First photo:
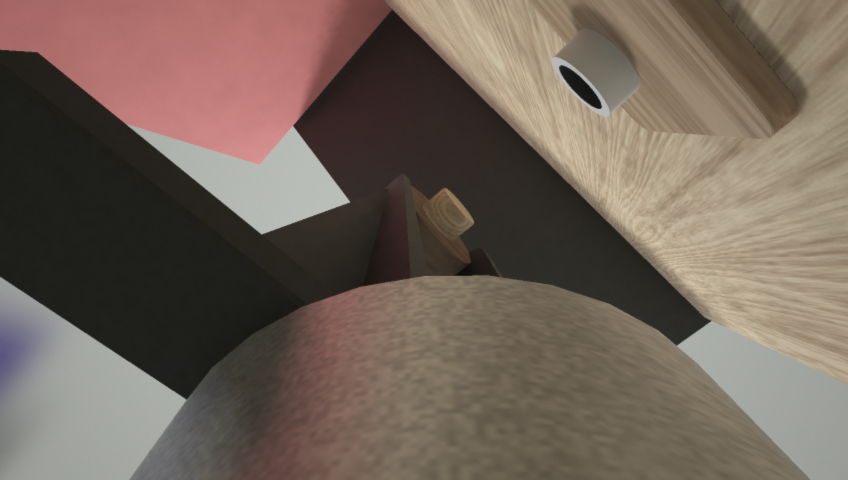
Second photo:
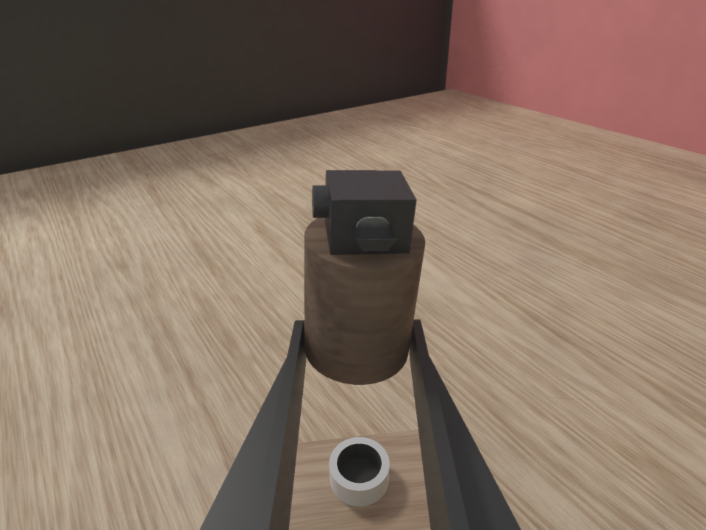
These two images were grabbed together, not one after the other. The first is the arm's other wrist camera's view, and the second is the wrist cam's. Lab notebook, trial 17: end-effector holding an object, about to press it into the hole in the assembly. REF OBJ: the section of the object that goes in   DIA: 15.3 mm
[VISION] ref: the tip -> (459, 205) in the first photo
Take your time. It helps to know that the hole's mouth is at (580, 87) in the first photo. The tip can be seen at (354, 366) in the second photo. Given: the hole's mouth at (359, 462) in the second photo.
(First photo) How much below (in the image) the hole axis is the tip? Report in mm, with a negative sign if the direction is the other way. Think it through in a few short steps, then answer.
Tip at (459, 205), hole at (580, 87)
Gap along the axis ≈ 49.7 mm
Pushed straight in, it lands at (580, 90)
Its miss has a component of 2.4 px down in the image
Scale that way ≈ 3.4 px/mm
Offset = 2.4 / 3.4 = 0.7 mm
So: +0.7

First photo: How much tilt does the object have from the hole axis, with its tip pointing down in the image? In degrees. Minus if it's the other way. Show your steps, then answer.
Tip at (459, 205)
10 mm back along its center line: (436, 224)
If it were straight, that would be at (437, 225)
The difference has a component of 1.9 px up in the image
At about 3.02 px/mm, that's 1.9 / 3.02 = 0.6 mm
Its back end leans asin(0.6 / 10) = 3° that way, so its tip points down in the image
So: +3

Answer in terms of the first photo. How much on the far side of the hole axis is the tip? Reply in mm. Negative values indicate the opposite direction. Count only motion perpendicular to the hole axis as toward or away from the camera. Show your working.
The first photo: tip at (459, 205), hole at (580, 87)
The second photo: tip at (354, 366), hole at (359, 462)
Let g be the gap along the axis, d the offset away from the first photo's camera, and s the offset downward in the first photo
s ≈ 0.7 mm
In the first photo it looks 48.8 mm out along the axis: 0.97 g + 0.22 d = 48.8
In the second photo it looks 29.7 mm out along the axis: 0.57 g + 0.79 d - 0.22 s = 29.7
Solving: g = 49.9 mm, d = 1.8 mm
So: +1.8
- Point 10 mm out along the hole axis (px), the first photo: (553, 112)
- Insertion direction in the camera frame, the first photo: [0.70, -0.67, -0.25]
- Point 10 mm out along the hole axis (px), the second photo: (359, 446)
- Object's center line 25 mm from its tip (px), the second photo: (359, 307)
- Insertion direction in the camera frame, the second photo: [0.01, 0.84, 0.54]
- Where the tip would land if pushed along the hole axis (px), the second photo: (356, 459)
